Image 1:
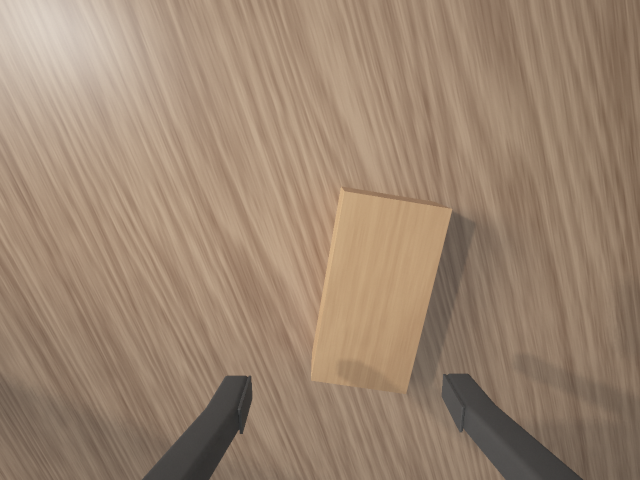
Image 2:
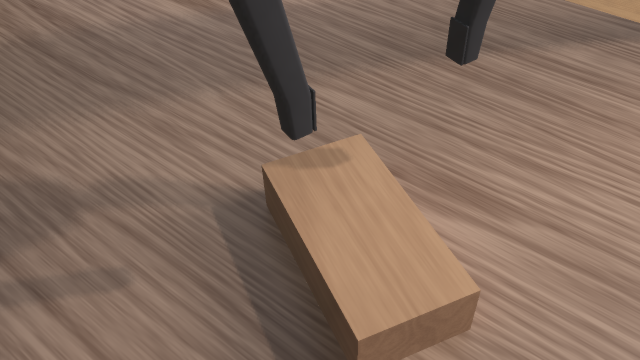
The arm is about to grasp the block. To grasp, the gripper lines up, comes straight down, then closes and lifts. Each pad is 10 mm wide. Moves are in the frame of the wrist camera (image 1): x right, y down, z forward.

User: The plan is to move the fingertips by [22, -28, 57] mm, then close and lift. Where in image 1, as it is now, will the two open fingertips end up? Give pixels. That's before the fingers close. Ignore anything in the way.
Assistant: [311, 295] and [446, 293]

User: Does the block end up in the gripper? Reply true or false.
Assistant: true
